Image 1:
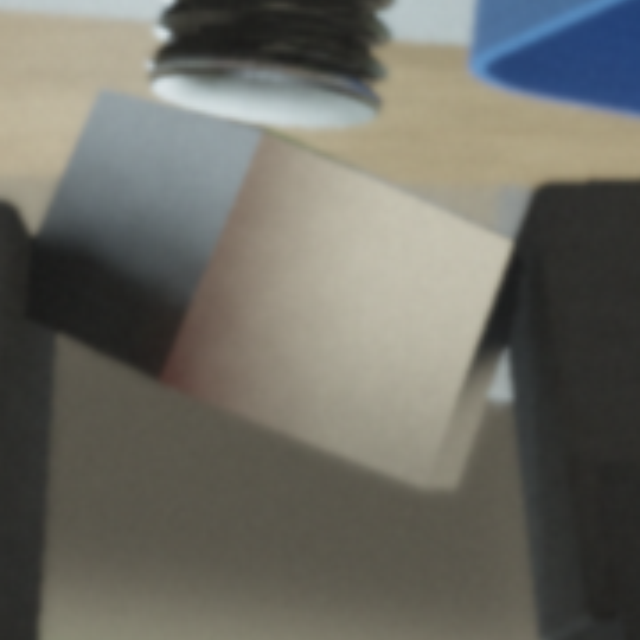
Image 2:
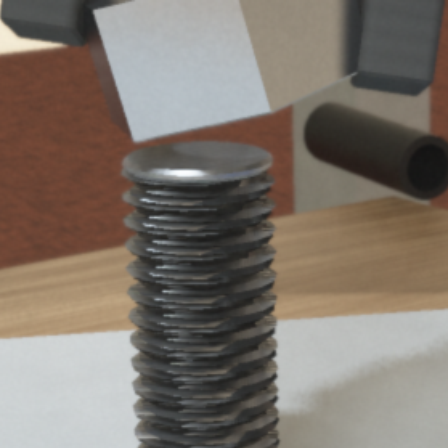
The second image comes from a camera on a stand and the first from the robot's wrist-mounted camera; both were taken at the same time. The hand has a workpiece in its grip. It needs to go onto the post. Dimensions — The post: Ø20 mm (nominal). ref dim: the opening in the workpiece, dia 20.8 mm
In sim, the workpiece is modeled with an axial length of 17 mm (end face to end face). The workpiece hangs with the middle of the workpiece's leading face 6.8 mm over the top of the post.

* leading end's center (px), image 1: [323, 185]
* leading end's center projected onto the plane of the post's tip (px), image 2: [241, 147]
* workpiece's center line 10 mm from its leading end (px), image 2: [218, 20]
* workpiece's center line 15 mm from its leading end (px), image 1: [247, 374]
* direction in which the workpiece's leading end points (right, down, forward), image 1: [0.37, -0.90, 0.24]
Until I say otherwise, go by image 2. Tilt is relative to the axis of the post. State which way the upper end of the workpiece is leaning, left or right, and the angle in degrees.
Left, 15 degrees
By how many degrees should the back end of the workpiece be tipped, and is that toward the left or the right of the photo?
15°, toward the right.
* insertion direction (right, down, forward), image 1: [0.12, -0.96, 0.26]
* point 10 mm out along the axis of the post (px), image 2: [195, 77]
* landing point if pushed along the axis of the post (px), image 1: [333, 98]
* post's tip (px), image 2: [197, 155]
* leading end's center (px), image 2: [240, 95]
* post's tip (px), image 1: [264, 102]
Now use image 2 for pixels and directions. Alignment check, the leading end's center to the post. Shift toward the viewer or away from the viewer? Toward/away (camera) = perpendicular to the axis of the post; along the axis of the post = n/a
toward
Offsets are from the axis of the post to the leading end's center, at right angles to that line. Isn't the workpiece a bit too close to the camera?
No
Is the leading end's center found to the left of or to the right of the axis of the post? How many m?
right, 0.0057 m
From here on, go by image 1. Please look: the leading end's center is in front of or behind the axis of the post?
in front
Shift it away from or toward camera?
Away
